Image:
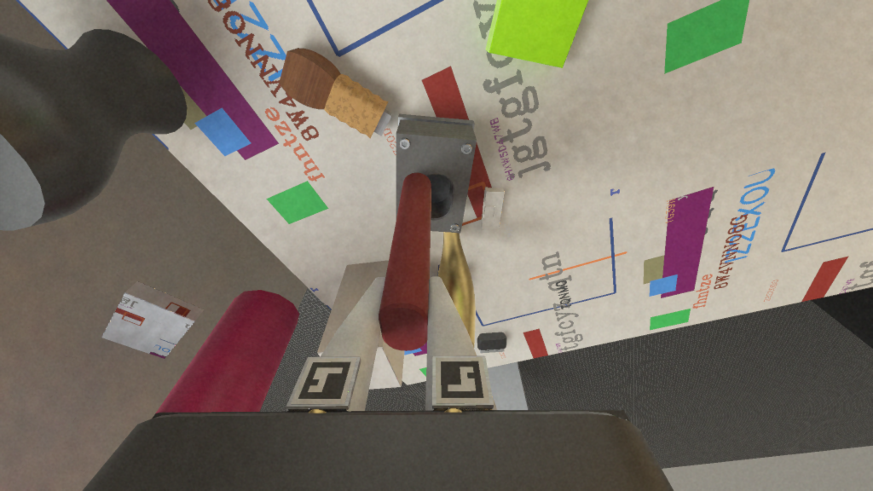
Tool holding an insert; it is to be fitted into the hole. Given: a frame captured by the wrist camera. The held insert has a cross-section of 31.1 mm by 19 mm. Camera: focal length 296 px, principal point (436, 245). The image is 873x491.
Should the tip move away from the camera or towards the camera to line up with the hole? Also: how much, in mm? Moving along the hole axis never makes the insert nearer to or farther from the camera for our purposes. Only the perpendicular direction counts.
away, 3.7 mm

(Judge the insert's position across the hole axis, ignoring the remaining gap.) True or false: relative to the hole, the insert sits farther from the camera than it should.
False

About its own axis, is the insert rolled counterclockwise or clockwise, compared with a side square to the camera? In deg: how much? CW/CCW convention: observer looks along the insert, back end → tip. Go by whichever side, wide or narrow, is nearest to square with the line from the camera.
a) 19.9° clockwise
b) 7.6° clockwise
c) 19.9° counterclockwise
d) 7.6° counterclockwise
d

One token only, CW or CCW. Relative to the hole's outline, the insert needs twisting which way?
CW

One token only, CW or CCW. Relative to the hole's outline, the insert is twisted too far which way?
CCW

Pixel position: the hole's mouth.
(435, 198)

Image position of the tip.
(417, 192)

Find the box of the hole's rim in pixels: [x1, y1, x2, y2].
[418, 175, 452, 219]

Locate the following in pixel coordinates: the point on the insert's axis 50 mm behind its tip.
(413, 236)

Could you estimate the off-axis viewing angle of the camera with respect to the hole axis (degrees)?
30.0°

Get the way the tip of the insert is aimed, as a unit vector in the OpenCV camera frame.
[0.00, -0.63, 0.78]

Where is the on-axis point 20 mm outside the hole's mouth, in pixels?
(435, 213)

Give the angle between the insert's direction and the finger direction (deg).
7.4°

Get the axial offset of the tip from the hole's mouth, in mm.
0.2 mm

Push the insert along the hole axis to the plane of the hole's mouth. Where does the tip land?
(417, 192)

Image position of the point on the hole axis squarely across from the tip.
(435, 198)
